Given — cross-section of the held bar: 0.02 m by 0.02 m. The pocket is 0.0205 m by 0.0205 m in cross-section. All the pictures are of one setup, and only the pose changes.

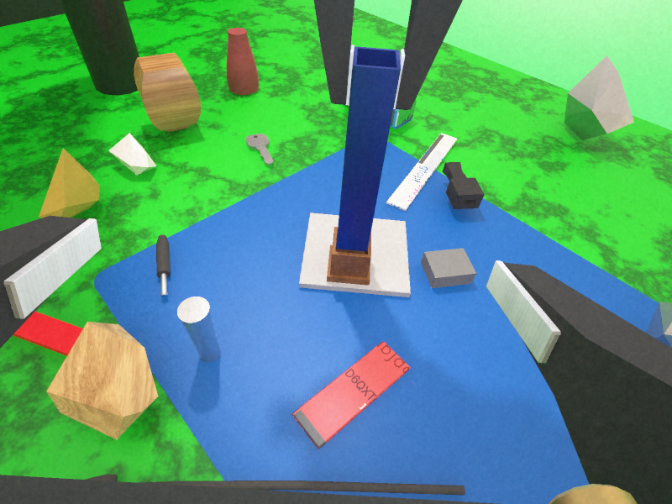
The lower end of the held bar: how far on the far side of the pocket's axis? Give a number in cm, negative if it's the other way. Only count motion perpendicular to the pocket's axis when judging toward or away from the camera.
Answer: 0.00
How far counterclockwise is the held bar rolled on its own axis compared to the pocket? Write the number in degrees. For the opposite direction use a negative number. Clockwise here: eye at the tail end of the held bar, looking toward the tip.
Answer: 0.0
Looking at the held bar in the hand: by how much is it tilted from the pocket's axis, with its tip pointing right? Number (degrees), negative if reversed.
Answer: 0.0
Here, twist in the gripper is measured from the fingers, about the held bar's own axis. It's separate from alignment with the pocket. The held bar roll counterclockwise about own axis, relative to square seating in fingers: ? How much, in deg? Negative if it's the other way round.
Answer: 0.0
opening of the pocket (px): [352, 241]
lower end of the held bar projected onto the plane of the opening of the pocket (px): [352, 241]
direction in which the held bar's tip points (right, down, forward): [-0.05, 0.65, 0.76]

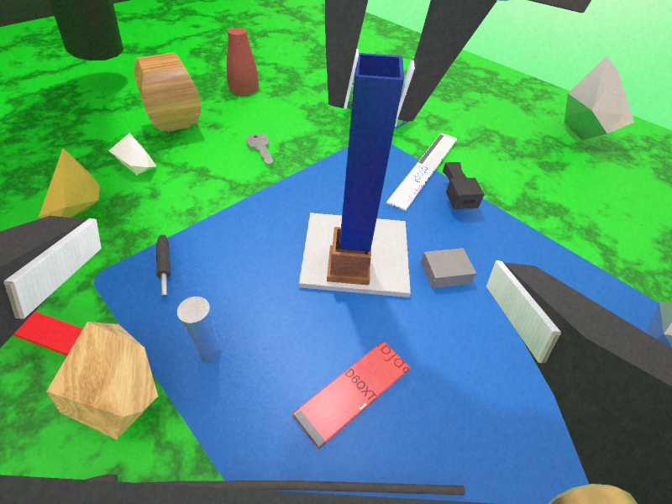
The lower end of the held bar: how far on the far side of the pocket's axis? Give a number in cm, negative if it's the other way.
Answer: 0.07
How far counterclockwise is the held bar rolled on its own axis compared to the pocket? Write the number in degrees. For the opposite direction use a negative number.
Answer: 0.0
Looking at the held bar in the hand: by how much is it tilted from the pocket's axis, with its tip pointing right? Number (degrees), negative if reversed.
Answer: 0.1
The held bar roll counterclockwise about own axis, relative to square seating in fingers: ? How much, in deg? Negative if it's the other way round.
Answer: 0.4
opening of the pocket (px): [352, 241]
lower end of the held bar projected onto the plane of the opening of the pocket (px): [355, 240]
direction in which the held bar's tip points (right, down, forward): [-0.04, 0.60, 0.80]

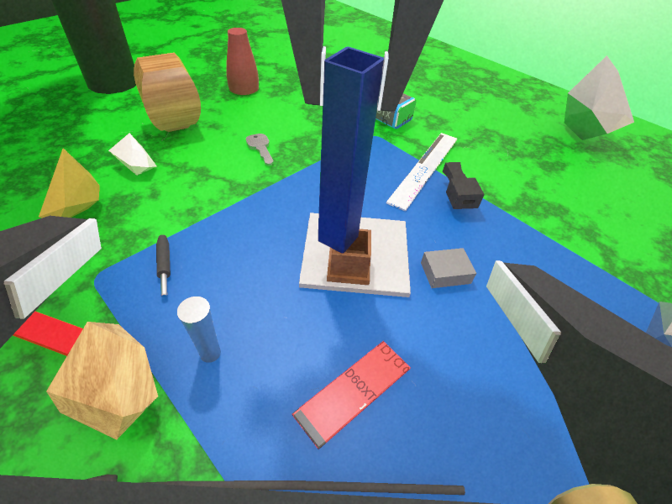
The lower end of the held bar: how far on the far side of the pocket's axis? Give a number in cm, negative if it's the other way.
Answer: 0.13
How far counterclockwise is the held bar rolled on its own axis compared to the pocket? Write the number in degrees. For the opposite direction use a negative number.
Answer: -28.7
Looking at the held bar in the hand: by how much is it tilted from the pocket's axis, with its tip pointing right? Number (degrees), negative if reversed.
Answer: 0.0
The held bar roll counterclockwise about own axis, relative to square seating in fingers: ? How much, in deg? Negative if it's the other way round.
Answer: -28.7
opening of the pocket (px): [352, 241]
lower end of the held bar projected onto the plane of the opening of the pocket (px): [338, 238]
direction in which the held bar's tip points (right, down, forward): [-0.05, 0.65, 0.76]

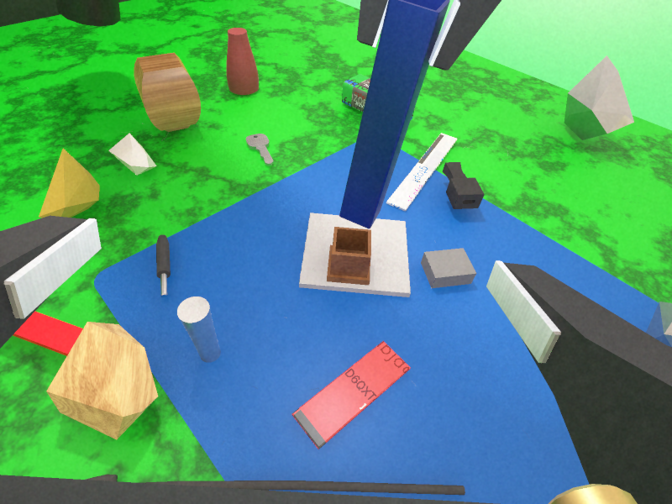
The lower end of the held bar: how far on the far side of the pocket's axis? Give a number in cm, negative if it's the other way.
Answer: -0.04
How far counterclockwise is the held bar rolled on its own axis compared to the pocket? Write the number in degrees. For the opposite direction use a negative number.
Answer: -20.0
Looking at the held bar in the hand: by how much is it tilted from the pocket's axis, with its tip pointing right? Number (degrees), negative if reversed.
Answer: -5.7
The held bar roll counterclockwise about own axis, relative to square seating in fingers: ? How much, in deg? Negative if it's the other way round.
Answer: -18.7
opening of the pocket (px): [352, 241]
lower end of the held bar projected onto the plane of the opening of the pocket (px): [356, 242]
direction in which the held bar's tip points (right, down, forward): [-0.15, 0.64, 0.75]

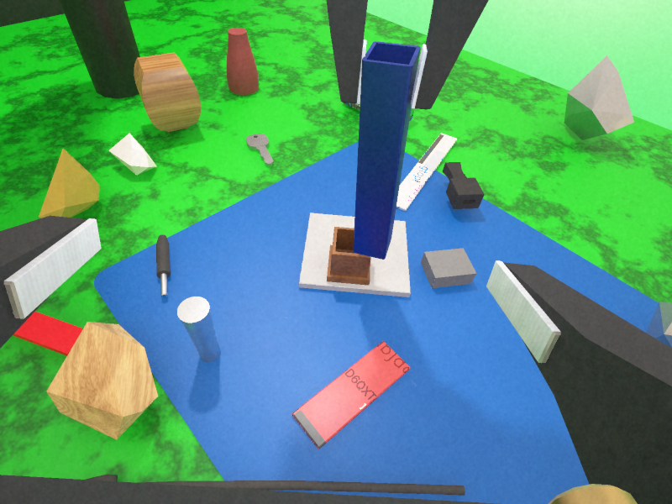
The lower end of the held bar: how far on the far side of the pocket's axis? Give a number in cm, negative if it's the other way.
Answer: -0.81
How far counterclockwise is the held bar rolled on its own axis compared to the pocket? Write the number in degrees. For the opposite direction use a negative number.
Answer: -13.8
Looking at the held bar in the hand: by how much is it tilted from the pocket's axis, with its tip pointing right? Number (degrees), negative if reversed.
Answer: 3.5
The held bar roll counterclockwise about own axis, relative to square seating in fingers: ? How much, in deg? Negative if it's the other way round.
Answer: -13.8
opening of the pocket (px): [352, 241]
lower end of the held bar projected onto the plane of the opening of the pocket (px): [370, 253]
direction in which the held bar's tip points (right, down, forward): [0.01, 0.65, 0.76]

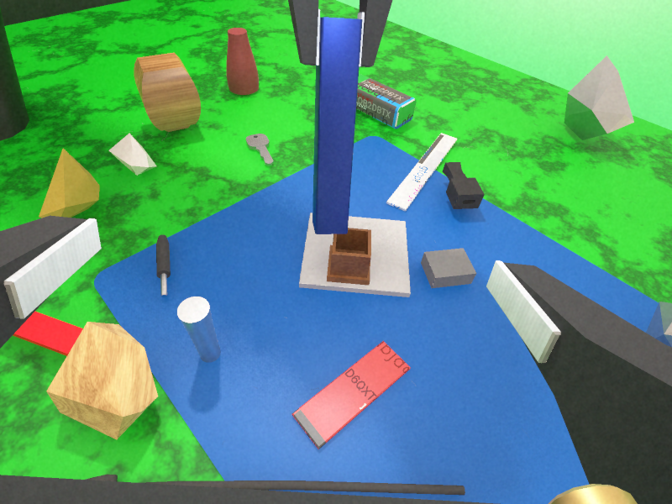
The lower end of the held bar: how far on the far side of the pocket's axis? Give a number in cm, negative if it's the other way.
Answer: 0.06
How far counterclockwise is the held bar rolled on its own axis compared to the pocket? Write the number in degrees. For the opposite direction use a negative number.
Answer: 11.2
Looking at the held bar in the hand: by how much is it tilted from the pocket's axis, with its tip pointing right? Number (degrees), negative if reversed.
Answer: 2.0
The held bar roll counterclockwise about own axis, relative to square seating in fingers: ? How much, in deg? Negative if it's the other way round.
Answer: -7.5
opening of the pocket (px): [352, 241]
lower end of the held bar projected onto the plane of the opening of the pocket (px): [328, 238]
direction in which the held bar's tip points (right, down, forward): [-0.04, 0.87, 0.49]

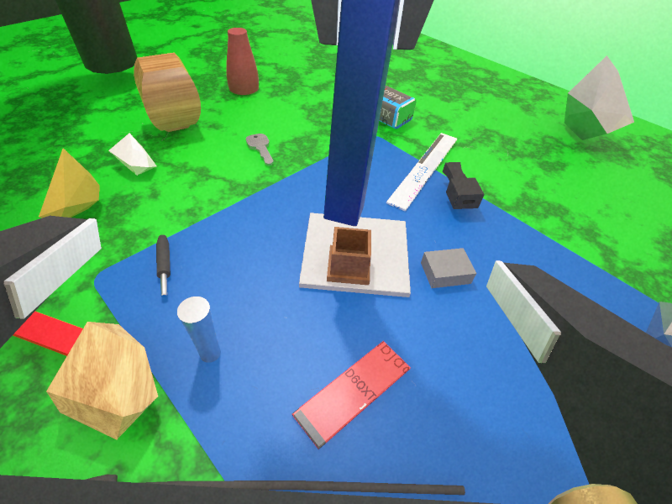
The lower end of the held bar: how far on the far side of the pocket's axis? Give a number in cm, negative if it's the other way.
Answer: -0.46
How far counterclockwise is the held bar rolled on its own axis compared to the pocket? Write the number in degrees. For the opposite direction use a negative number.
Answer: -11.7
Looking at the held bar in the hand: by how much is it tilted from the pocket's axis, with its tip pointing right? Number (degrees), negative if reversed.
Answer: -1.3
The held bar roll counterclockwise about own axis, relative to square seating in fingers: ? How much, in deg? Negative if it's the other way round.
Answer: -11.6
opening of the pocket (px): [352, 241]
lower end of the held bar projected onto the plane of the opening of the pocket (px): [340, 245]
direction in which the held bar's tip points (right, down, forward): [-0.07, 0.67, 0.74]

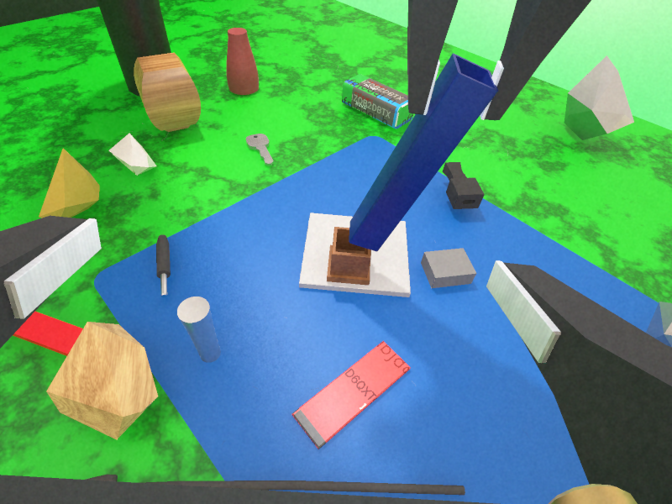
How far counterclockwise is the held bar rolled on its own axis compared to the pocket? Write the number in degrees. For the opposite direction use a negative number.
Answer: 0.5
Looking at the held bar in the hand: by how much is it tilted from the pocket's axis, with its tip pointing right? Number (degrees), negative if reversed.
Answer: -18.5
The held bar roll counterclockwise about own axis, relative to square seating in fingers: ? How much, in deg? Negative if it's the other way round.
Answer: -0.1
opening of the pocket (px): [352, 241]
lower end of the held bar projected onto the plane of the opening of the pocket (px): [362, 242]
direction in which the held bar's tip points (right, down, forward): [-0.36, 0.58, 0.73]
